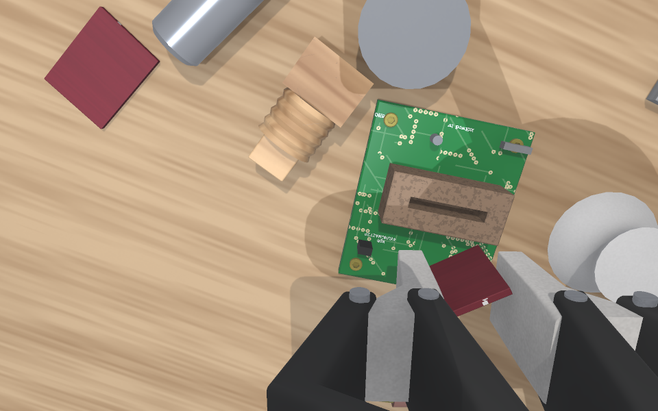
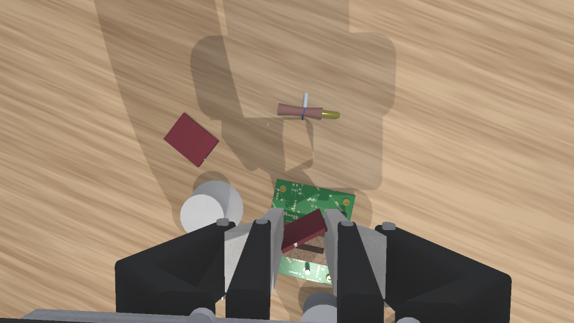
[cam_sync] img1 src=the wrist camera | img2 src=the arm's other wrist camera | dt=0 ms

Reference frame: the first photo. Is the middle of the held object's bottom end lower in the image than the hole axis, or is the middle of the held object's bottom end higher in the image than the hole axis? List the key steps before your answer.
Leading end at (445,261), hole at (447,209)
Gap along the axis ≈ 0.5 mm
Pushed straight in, it lands at (445,261)
Its miss has a component of 51.4 px down in the image
Scale that way ≈ 2.84 px/mm
Offset = 51.4 / 2.84 = 18.1 mm
Answer: lower
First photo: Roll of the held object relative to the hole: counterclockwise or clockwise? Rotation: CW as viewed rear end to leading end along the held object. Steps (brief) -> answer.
Across its leading end, its midline runs from (412,276) to (479,247)
Matched to the hole, that would run from (410,254) to (480,269)
So it's rolled about 39° counterclockwise
Answer: counterclockwise
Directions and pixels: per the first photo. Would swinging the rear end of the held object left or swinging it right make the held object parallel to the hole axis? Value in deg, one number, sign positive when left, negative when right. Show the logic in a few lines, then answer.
Leading end at (445,261)
30 mm back along its center line: (466,305)
If it were straight, that would be at (471,306)
The difference has a component of 4.7 px left
At about 3.7 px/mm, that's 4.7 / 3.7 = 1.3 mm
Its rear end leans asin(1.3 / 30) = 2° that way, so its leading end points right
Answer: -2
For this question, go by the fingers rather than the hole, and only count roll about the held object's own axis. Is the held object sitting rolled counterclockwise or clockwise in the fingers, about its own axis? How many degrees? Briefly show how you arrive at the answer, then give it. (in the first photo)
Across its leading end, its midline runs from (412,276) to (479,247)
Square in the fingers, that would run from (409,260) to (481,262)
So it's rolled about 28° counterclockwise
Answer: counterclockwise, 28°
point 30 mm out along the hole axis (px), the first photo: (475,244)
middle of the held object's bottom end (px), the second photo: (302,218)
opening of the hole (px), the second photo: (303,246)
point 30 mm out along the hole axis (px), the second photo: (302,274)
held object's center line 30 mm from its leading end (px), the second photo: (304,238)
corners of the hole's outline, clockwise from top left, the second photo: (283,239), (324,248), (322,254), (282,245)
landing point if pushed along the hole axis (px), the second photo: (302,218)
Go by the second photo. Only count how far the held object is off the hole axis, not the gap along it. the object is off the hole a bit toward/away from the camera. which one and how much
toward, 18.1 mm
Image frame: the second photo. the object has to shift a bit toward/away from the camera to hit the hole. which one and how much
away, 18.1 mm
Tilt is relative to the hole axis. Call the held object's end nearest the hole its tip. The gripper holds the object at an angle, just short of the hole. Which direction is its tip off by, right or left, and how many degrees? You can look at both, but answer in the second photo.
Left, 2 degrees
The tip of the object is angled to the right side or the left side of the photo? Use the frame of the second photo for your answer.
It is angled to the left side.
